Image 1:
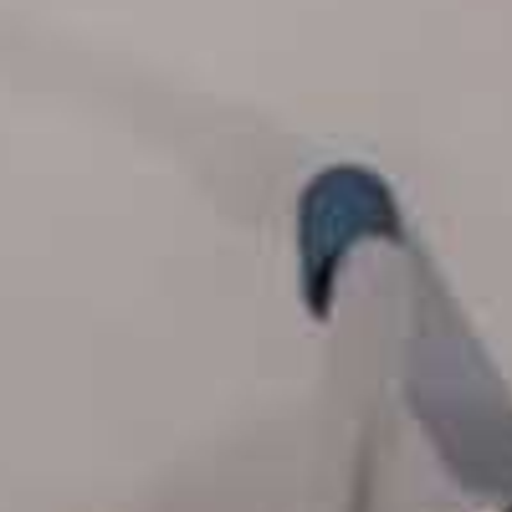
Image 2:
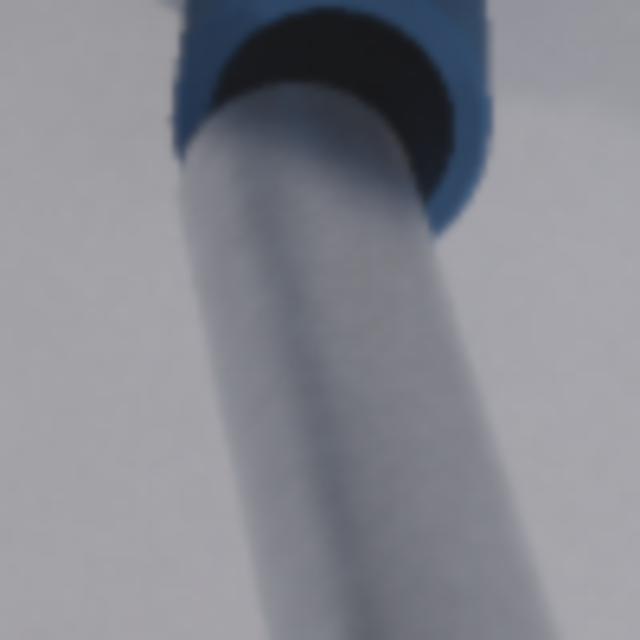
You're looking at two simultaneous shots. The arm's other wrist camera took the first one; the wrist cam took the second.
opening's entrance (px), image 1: (353, 286)
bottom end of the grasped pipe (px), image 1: (374, 274)
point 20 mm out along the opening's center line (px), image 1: (362, 373)
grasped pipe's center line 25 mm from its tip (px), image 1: (362, 368)
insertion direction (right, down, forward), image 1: [-0.07, -0.40, 0.92]
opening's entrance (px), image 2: (331, 126)
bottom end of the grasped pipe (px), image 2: (295, 196)
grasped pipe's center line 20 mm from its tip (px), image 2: (354, 421)
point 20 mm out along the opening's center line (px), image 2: (322, 332)
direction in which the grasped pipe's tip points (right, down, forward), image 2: [-0.18, -0.50, 0.85]
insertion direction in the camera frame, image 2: [-0.06, -0.49, 0.87]
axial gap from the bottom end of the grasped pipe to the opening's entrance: 0.0006 m
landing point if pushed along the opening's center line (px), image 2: (295, 190)
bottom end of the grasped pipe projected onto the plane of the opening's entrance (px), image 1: (373, 271)
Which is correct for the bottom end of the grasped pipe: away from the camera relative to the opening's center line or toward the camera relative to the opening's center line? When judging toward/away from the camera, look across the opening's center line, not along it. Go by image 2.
away
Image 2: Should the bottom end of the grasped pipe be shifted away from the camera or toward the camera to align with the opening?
toward
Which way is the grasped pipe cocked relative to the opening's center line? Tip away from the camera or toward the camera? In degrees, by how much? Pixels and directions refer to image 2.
1° toward
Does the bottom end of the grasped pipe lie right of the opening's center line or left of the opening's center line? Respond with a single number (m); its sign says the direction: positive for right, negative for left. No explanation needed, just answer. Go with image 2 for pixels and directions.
-0.0012
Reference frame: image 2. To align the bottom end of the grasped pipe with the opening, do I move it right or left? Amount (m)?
0.0012 m right
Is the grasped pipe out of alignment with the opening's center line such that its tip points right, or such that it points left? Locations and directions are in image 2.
left
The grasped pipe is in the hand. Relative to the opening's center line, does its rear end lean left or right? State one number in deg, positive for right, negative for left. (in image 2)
7
